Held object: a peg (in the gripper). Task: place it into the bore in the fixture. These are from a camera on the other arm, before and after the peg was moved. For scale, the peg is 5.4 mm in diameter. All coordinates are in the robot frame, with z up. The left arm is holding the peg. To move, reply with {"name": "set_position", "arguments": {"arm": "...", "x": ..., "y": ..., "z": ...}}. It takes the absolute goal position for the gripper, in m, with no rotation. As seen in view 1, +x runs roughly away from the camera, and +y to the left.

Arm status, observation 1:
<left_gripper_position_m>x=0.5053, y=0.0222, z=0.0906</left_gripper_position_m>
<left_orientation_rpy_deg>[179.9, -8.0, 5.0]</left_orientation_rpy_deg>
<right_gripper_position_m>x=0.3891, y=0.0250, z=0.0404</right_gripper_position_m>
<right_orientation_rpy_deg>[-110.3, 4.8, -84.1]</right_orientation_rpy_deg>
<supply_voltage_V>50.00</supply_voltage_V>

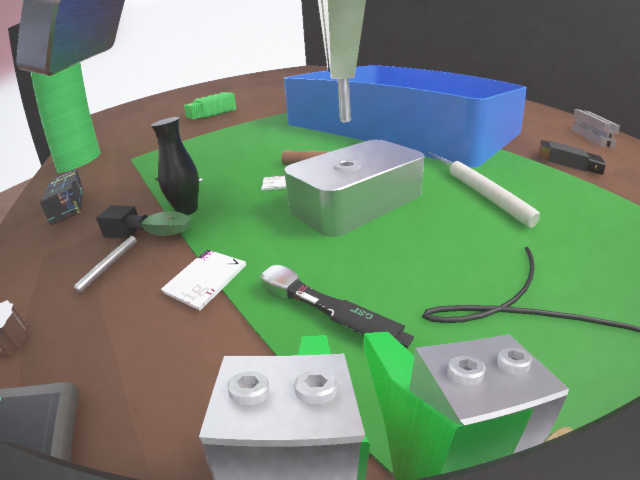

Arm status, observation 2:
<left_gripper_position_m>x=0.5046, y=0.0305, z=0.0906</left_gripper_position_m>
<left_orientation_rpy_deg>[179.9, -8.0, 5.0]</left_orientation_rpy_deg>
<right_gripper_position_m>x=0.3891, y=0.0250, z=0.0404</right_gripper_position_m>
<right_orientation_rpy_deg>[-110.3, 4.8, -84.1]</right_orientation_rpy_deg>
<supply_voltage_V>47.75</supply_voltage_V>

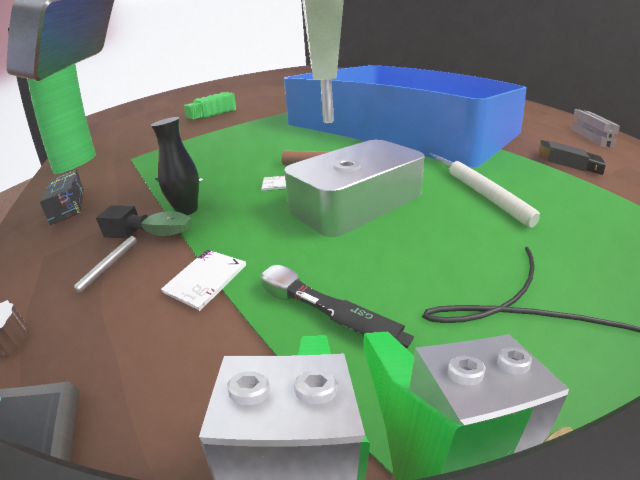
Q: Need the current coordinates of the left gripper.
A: x=0.5046, y=0.0305, z=0.0906

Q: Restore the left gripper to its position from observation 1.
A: {"name": "set_position", "arguments": {"arm": "left", "x": 0.5053, "y": 0.0222, "z": 0.0906}}

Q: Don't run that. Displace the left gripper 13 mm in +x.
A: {"name": "set_position", "arguments": {"arm": "left", "x": 0.5176, "y": 0.0305, "z": 0.0906}}
